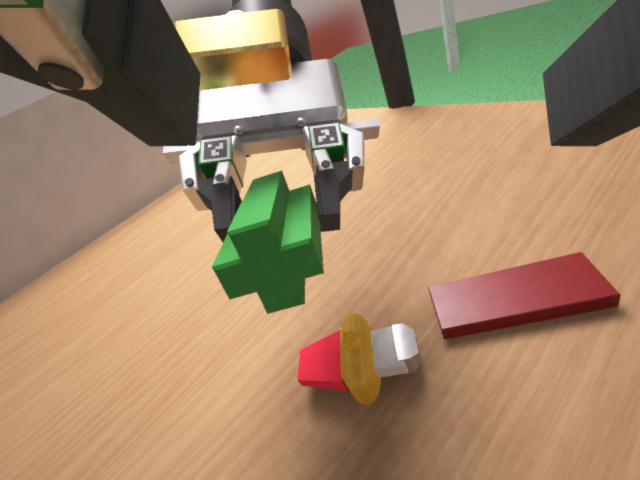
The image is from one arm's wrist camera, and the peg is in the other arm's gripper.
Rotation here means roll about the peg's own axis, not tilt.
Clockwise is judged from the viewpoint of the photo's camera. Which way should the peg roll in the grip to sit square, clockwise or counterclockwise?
clockwise

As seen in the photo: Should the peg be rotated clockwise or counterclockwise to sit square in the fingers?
clockwise

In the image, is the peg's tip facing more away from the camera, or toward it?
toward
